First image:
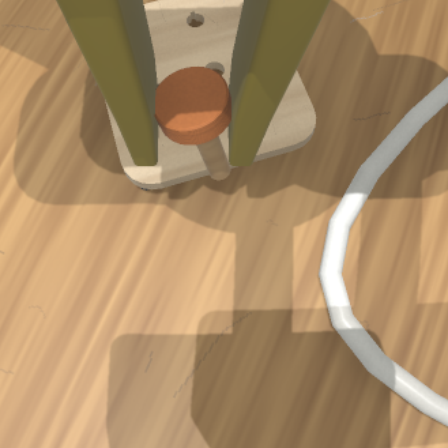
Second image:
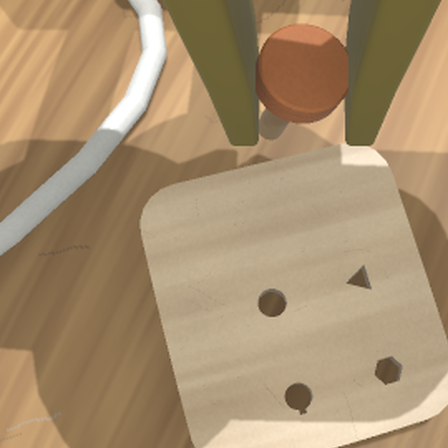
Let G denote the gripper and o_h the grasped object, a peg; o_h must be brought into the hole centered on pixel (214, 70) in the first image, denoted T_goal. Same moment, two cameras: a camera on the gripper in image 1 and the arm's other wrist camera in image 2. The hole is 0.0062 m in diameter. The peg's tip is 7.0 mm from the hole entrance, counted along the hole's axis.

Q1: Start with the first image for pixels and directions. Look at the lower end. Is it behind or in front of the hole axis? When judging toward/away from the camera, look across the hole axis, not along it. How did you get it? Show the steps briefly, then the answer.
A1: Lower end at (220, 171), hole at (214, 70)
Gap along the axis ≈ 7.0 mm
Pushed straight in, it lands at (220, 182)
Its miss has a component of 112.5 px toward the viewer
Scale that way ≈ 3.0 px/mm
Offset = 112.5 / 3.0 = 37.5 mm
Final answer: in front
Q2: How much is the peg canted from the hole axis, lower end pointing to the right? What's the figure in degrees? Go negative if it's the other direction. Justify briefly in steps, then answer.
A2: Lower end at (220, 171)
30 mm back along its center line: (193, 107)
If it were straight, that would be at (216, 113)
The difference has a component of 22.5 px to the left
At about 4.51 px/mm, that's 22.5 / 4.51 = 5.0 mm
Its top leans asin(5.0 / 30) = 10° that way, so its lower end points to the right
Final answer: +10
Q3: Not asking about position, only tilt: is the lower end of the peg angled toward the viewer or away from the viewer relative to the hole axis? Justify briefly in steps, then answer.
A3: Lower end at (220, 171)
30 mm back along its center line: (193, 107)
If it were straight, that would be at (216, 113)
The difference has a component of 9.2 px away from the viewer
At about 3.85 px/mm, that's 9.2 / 3.85 = 2.4 mm
Its top leans asin(2.4 / 30) = 5° that way, so its lower end points toward the viewer
Final answer: toward
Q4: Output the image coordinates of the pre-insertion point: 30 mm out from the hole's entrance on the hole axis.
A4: (209, 5)
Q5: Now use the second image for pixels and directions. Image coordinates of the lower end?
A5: (269, 128)
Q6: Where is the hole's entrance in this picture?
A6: (272, 302)
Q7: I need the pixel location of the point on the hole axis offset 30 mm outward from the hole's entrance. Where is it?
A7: (277, 272)
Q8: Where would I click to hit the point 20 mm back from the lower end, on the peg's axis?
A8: (289, 94)
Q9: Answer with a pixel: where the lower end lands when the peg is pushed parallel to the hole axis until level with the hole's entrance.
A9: (268, 140)
